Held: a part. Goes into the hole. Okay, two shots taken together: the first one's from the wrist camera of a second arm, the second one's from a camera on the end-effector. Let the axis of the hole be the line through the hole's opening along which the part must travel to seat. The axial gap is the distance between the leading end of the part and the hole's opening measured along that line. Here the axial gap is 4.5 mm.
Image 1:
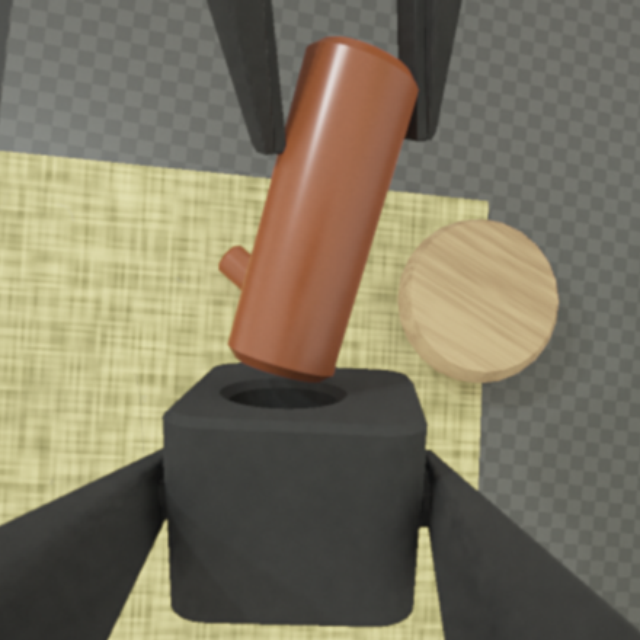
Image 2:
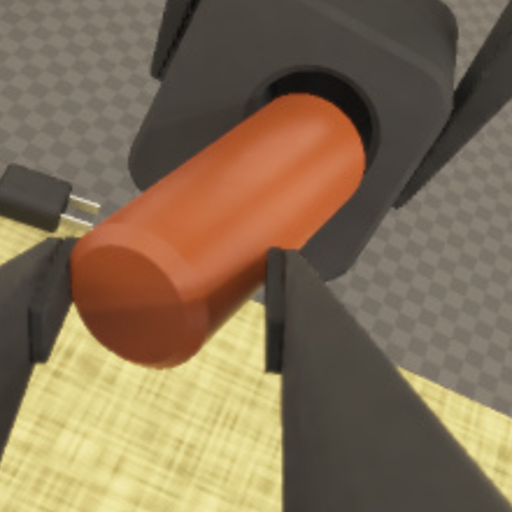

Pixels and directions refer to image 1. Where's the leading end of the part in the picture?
(278,368)
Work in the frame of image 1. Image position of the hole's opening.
(284,392)
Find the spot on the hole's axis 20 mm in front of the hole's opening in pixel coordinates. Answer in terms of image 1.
(285,288)
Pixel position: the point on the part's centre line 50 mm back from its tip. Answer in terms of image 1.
(352,107)
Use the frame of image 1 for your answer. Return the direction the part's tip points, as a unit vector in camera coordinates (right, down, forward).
[-0.30, 0.94, 0.18]
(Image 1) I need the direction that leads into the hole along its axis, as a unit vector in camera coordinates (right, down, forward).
[-0.06, 0.96, 0.29]
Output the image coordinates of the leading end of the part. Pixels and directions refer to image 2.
(311,149)
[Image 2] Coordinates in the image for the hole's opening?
(310,131)
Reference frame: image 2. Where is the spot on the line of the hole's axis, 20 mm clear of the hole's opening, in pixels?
(291,180)
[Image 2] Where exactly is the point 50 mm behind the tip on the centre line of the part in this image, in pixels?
(160,277)
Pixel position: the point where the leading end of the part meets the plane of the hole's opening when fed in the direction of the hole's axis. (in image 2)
(315,138)
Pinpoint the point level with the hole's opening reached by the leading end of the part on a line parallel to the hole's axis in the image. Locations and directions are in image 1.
(278,391)
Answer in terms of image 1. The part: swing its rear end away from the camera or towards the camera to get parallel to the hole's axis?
towards
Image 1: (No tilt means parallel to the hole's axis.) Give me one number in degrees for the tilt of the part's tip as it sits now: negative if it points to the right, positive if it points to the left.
+15°
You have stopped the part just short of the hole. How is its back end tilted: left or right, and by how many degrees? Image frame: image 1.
Right, 15°
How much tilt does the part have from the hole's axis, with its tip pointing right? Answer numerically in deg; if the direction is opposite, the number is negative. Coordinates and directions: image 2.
15
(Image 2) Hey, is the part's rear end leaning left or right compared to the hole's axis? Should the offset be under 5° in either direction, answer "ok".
left
